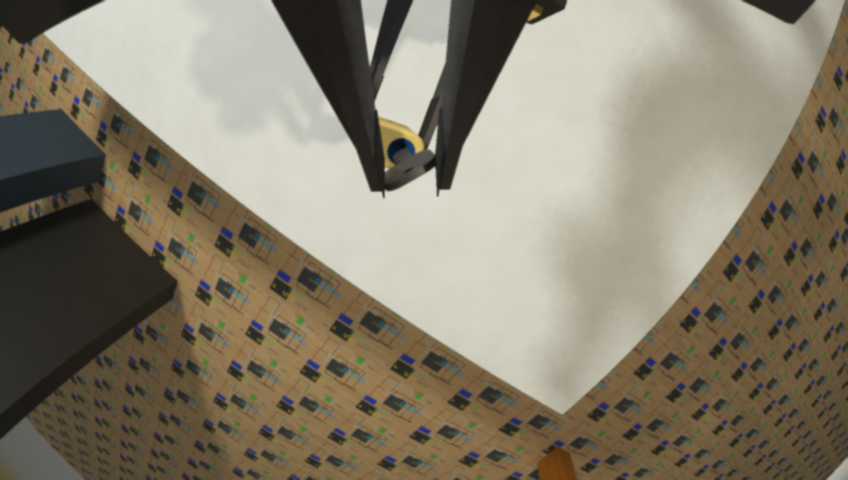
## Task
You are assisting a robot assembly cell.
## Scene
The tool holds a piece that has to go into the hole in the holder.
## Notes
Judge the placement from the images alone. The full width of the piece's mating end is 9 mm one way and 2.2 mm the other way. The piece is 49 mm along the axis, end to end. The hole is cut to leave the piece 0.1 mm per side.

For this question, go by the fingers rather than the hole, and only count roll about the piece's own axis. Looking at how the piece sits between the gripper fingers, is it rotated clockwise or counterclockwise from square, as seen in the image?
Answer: Counterclockwise

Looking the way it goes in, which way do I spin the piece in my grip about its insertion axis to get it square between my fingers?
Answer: Clockwise

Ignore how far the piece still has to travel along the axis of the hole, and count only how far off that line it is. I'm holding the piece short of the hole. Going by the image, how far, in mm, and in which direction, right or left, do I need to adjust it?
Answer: 1.4 mm, right

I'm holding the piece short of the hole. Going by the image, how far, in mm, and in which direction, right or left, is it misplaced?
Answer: 1.4 mm, left

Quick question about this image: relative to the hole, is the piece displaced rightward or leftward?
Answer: It's displaced leftward.

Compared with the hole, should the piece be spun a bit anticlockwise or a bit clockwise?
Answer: anticlockwise
